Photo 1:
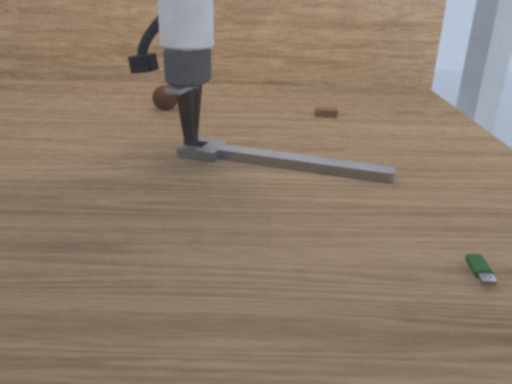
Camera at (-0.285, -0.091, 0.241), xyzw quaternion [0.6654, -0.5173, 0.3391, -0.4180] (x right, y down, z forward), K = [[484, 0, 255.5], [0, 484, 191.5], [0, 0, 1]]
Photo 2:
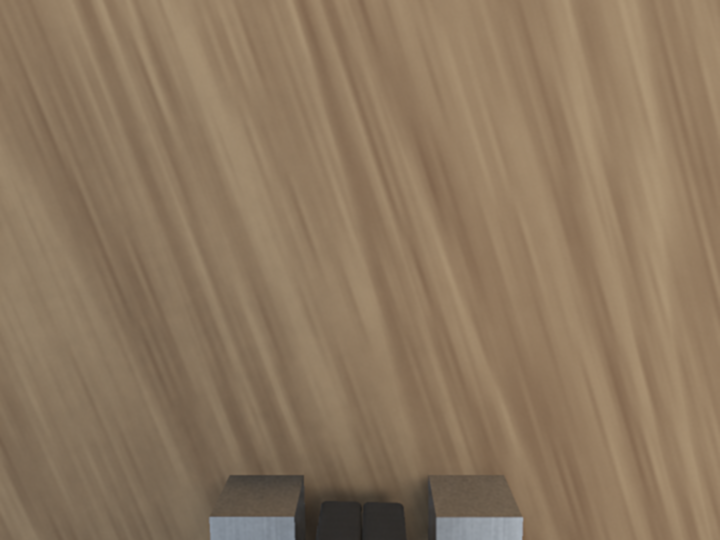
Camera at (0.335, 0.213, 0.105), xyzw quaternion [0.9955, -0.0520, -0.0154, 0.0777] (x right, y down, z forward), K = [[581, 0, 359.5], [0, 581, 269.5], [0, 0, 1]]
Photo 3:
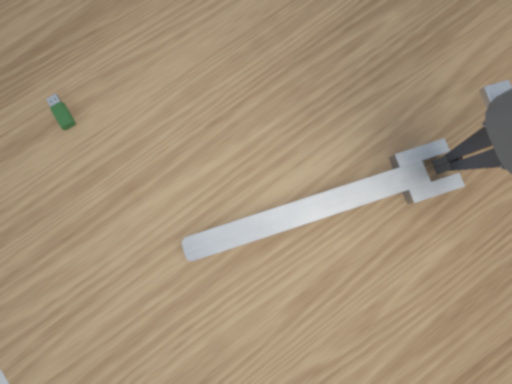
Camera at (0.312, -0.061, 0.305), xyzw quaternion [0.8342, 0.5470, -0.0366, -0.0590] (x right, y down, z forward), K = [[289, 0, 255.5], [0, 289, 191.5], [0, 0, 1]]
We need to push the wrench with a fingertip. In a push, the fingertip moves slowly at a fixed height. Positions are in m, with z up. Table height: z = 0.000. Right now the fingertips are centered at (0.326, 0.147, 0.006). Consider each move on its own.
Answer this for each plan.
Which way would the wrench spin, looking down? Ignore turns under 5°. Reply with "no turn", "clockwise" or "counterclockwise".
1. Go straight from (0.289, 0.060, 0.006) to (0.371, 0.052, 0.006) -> clockwise
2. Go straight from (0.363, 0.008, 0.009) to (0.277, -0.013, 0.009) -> clockwise
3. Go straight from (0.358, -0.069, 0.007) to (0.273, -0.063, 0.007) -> clockwise
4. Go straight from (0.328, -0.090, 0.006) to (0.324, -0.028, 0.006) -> no turn
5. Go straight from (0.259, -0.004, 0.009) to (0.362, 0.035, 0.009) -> counterclockwise
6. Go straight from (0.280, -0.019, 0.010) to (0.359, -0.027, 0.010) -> counterclockwise
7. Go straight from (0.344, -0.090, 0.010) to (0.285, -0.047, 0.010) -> clockwise
